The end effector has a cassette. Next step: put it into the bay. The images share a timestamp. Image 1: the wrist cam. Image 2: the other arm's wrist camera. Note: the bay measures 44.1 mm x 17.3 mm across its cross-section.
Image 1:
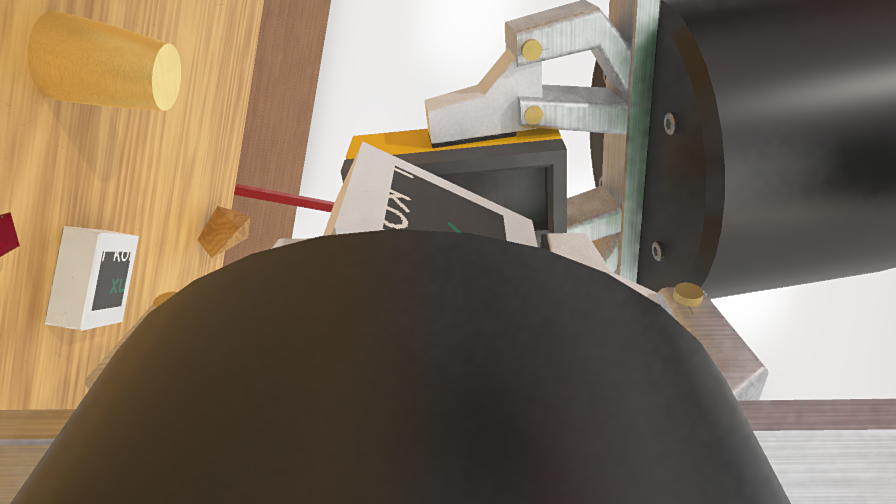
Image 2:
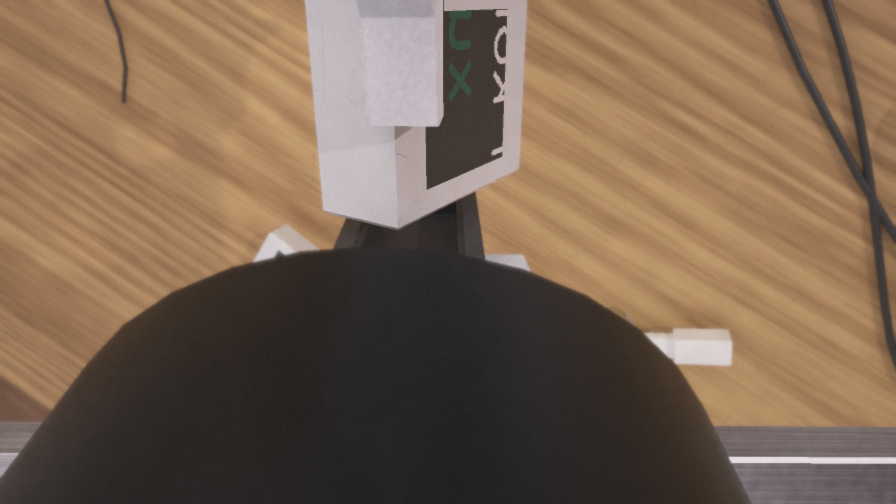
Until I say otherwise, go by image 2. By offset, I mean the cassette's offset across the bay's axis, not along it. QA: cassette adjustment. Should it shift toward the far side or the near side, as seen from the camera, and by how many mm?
Near side, 5.0 mm
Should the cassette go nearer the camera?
Yes
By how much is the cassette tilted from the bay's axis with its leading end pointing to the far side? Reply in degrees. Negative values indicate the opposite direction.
-0.7
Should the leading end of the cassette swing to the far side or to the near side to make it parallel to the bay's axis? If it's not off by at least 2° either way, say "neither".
neither
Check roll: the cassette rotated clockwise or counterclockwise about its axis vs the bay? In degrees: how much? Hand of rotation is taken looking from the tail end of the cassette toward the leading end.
33.0° clockwise
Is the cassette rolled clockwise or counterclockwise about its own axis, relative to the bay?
Clockwise
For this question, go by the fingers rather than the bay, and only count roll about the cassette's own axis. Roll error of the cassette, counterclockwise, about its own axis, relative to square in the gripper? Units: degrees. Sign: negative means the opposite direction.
-28.8
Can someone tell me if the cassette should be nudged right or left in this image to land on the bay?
It should be nudged left.
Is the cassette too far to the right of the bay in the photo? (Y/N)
Y
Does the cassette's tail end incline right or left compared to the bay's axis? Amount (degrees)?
0.5° left
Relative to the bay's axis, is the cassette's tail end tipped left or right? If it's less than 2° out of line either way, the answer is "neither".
neither
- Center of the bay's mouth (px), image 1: (457, 209)
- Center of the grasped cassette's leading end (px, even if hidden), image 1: (434, 208)
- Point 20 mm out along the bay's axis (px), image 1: (459, 254)
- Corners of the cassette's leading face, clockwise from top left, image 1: (365, 144), (527, 220), (496, 265), (340, 197)
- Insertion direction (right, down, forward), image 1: [0.00, -0.54, 0.84]
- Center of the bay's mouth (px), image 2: (411, 225)
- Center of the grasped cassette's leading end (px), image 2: (431, 190)
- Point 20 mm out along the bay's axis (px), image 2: (410, 119)
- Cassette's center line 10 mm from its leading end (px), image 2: (431, 139)
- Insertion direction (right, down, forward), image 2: [-0.01, 0.91, 0.41]
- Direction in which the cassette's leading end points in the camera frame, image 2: [0.00, 0.92, 0.39]
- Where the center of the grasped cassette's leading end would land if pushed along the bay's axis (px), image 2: (431, 216)
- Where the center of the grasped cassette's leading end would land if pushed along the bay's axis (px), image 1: (435, 198)
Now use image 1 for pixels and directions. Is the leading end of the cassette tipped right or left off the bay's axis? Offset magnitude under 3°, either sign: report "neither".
neither
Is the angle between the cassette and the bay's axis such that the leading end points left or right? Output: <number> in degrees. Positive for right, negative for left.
0.6
